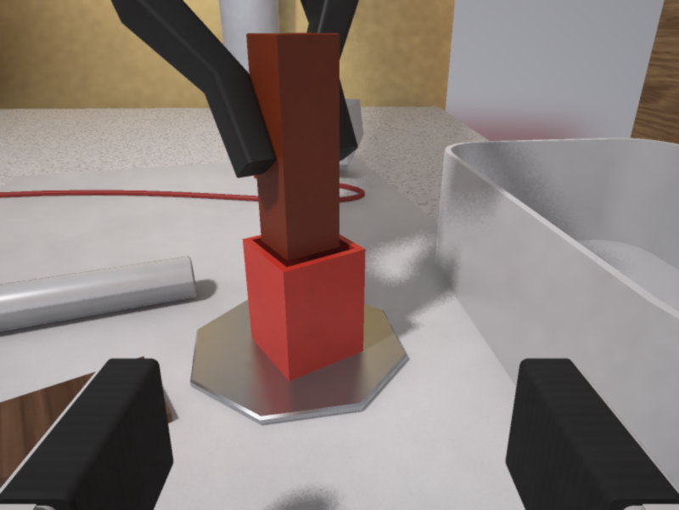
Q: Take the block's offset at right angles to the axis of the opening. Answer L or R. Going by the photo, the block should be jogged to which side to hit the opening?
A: R
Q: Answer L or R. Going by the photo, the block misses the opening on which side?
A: L
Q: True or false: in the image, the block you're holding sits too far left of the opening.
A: True
